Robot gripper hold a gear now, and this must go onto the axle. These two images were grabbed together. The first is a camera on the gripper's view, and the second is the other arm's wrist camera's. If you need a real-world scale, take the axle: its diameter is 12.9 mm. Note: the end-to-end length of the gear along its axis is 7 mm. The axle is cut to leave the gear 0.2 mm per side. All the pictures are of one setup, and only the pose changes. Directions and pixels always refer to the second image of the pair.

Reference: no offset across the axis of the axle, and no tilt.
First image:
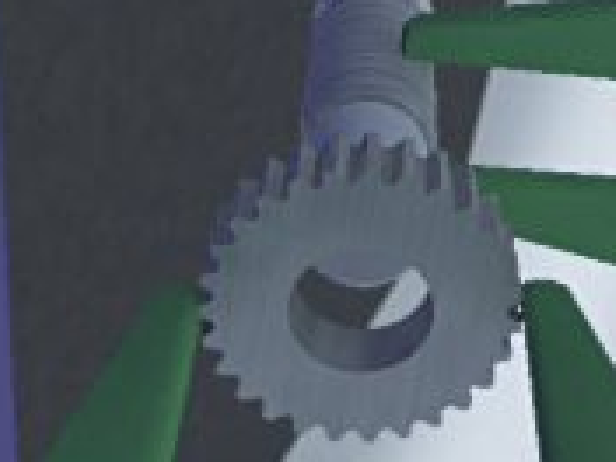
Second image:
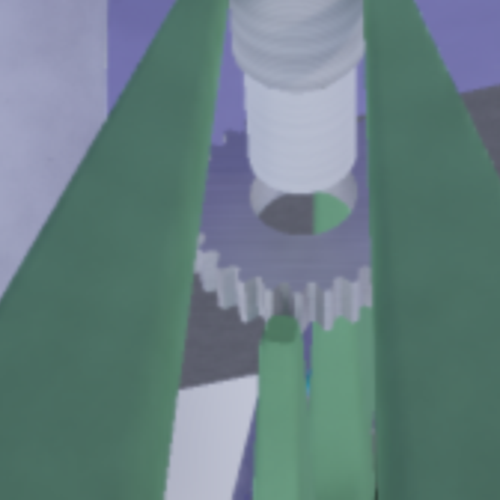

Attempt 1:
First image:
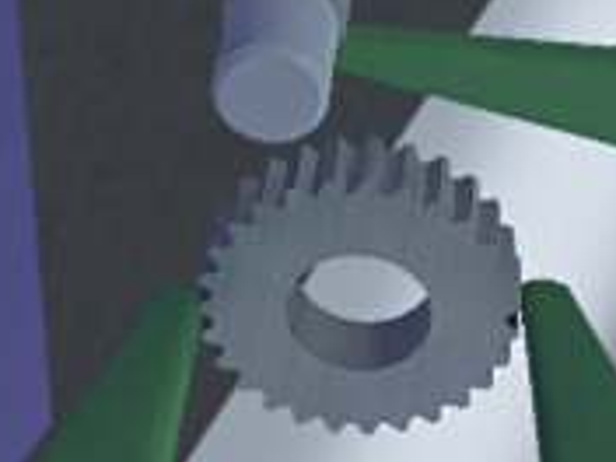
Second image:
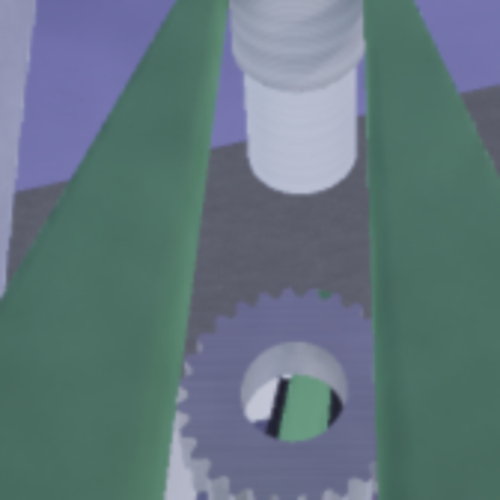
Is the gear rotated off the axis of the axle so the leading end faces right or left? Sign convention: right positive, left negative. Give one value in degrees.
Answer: 1
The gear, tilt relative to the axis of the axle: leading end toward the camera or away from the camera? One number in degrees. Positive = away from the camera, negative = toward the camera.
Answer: -2
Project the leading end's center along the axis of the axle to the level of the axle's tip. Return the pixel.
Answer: (287, 235)

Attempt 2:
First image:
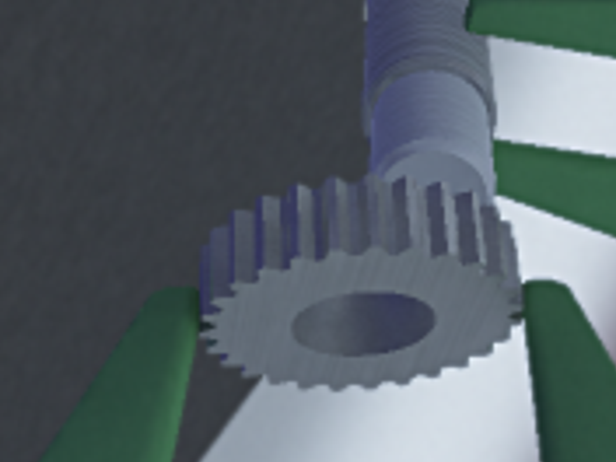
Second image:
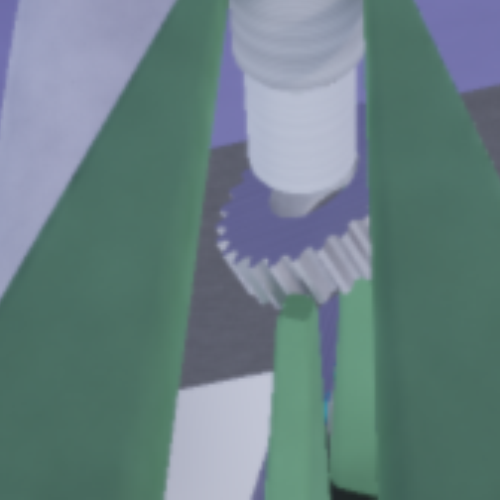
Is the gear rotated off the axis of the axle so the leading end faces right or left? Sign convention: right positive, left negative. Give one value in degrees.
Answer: -27
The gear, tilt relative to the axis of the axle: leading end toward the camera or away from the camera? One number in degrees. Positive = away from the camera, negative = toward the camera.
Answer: 13
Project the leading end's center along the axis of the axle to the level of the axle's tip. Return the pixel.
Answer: (312, 114)

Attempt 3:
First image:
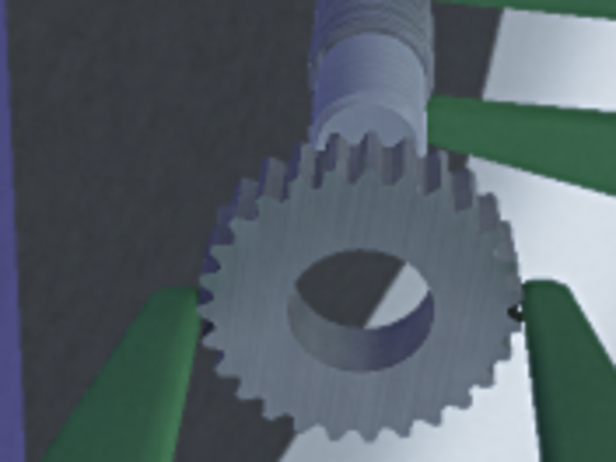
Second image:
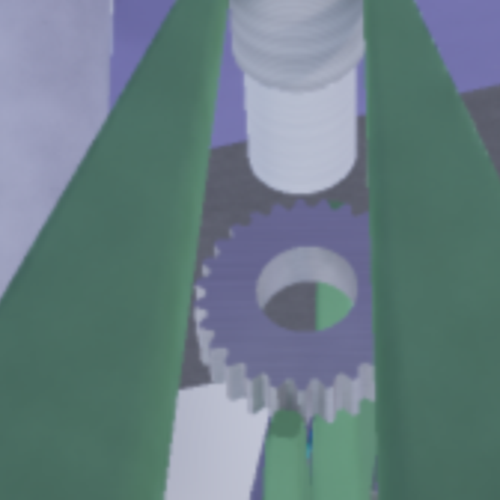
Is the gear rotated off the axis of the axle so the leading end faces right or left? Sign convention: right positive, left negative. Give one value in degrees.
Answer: 0
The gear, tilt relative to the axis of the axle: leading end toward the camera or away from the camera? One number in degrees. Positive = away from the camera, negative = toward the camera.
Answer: 0
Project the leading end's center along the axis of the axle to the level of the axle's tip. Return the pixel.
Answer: (302, 156)

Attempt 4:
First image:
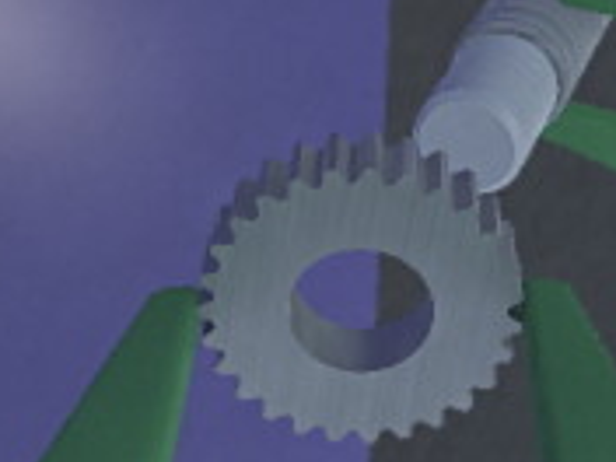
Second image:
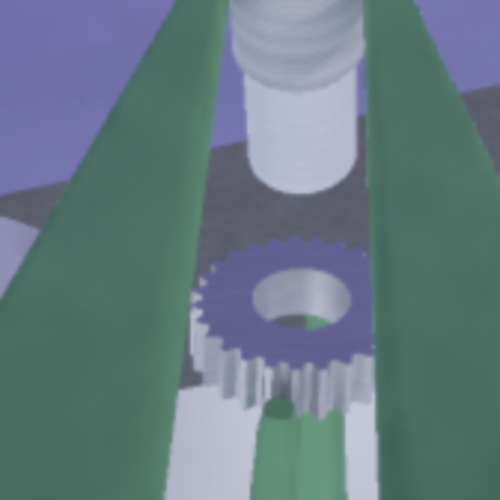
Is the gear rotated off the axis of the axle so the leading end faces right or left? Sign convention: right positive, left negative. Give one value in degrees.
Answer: 4
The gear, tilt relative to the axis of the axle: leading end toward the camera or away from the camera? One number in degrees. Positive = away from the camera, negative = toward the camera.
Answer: 18
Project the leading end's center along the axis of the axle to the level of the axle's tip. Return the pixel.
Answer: (296, 144)
